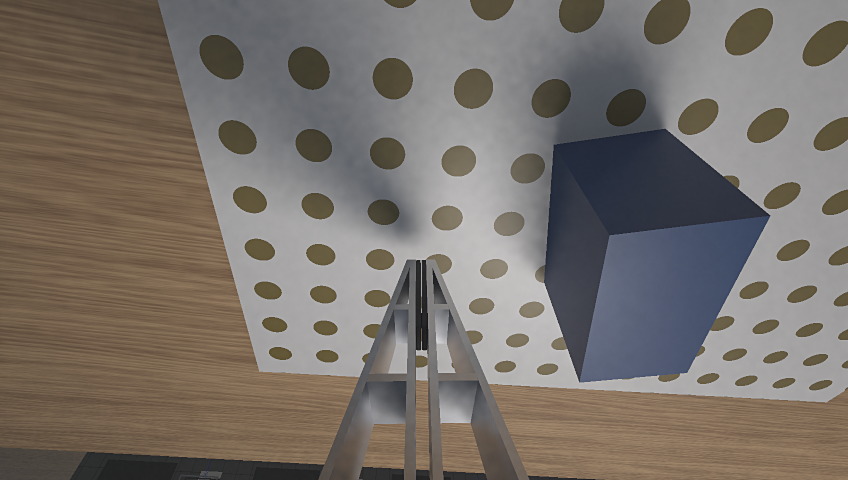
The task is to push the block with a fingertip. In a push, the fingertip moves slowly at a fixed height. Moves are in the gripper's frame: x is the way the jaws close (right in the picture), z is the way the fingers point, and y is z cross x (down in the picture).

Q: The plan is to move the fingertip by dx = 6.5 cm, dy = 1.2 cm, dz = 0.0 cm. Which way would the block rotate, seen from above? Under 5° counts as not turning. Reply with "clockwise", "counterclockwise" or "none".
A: counterclockwise

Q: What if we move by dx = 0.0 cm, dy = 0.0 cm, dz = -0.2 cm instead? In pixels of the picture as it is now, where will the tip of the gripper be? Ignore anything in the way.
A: [421, 275]
